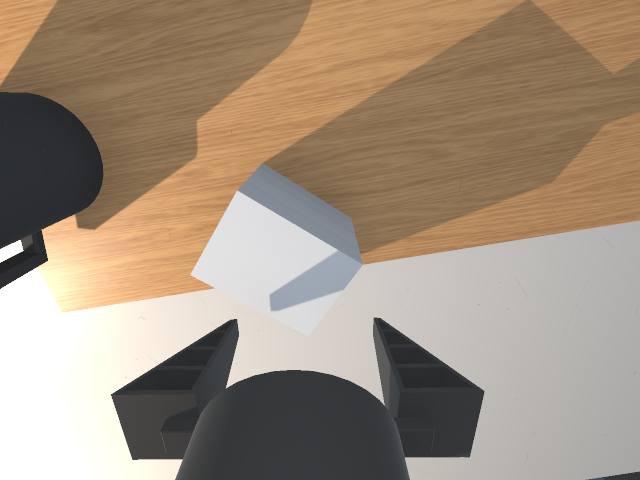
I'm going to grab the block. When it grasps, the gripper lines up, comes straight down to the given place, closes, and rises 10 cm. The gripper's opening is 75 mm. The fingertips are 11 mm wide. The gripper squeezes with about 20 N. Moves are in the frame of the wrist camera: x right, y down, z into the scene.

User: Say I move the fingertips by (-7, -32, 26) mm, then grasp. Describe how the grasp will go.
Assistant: A finger hits the block on the way in.
